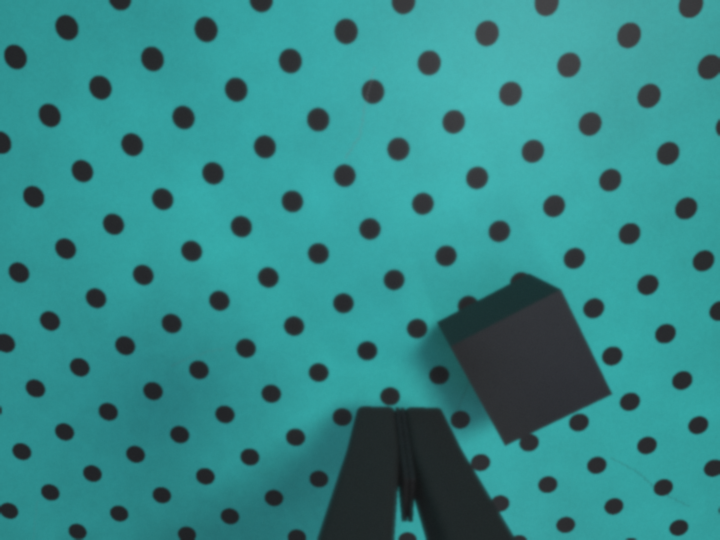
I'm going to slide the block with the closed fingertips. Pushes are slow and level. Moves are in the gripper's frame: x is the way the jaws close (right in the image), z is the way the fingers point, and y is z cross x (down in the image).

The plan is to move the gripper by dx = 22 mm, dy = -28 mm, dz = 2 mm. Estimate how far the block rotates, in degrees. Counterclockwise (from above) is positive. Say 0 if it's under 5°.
-42
